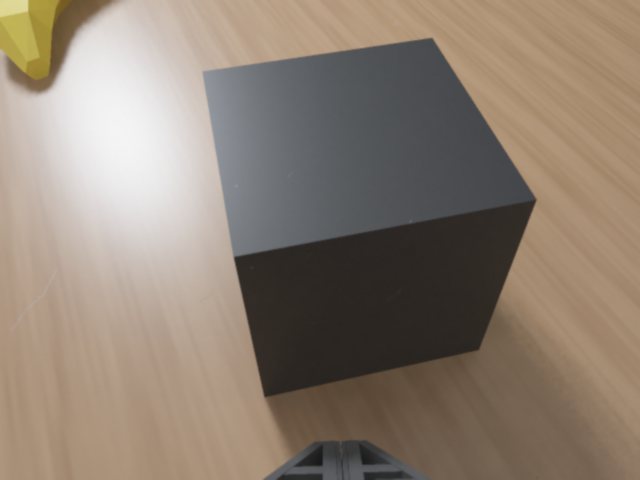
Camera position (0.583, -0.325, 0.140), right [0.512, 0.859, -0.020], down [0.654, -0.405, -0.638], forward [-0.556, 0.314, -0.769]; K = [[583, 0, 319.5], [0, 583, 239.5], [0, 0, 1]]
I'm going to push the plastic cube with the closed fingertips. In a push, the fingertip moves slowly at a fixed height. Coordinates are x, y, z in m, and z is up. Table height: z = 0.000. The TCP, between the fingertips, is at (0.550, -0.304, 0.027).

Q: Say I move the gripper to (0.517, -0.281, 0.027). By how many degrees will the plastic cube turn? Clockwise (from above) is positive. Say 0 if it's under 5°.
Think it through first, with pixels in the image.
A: The push goes from (340, 460) to (347, 287).
In the image, it goes mostly up.
The center of mass is at (347, 218). Projected to the push's height, it's at (347, 223).
The push's line passes through the center of mass.
Pushing up, through the center of mass, slides it with almost no turn.
Answer: 0

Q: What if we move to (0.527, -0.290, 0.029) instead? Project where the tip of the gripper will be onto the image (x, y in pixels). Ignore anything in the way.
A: (336, 332)

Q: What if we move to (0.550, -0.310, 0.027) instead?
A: (313, 477)

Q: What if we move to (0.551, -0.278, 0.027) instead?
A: (449, 396)

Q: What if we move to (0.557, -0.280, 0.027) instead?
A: (460, 427)
